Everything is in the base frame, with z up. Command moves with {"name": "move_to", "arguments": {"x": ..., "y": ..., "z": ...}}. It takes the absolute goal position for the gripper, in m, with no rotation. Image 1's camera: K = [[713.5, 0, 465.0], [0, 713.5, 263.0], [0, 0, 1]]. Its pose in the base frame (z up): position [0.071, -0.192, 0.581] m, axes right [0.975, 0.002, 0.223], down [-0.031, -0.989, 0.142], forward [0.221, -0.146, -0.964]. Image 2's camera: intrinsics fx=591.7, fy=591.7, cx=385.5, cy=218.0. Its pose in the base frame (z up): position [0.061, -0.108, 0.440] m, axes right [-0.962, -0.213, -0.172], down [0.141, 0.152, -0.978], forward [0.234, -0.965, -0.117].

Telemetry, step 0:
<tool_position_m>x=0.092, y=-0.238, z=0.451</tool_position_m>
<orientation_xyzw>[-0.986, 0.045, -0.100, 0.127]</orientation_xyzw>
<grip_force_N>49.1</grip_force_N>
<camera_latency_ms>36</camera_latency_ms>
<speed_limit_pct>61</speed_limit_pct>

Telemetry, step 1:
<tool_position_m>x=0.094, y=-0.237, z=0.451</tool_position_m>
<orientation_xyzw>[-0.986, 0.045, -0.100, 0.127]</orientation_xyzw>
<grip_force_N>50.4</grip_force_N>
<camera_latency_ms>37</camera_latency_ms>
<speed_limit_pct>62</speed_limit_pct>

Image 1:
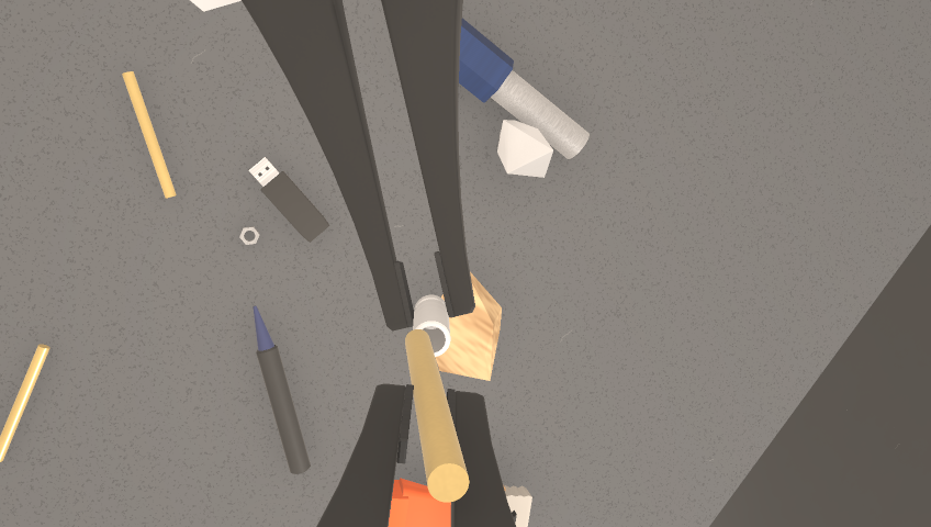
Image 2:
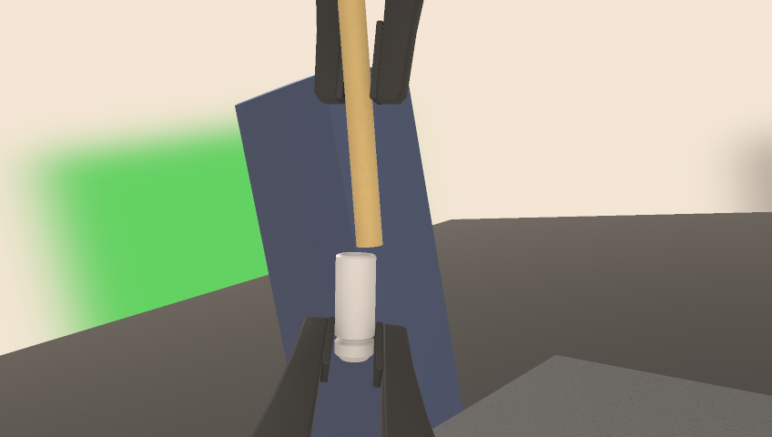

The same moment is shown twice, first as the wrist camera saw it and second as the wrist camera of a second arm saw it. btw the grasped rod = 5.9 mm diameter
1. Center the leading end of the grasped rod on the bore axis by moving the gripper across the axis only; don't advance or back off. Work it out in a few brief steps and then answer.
Now at x=0.094, y=-0.237, z=0.451
Move by x=0.003, y=0.000, z=0.001
x: 0.094 + 0.003 = 0.097
y: -0.237 + 0.000 = -0.237
z: 0.451 + 0.001 = 0.452
=> {"name": "move_to", "arguments": {"x": 0.097, "y": -0.237, "z": 0.452}}
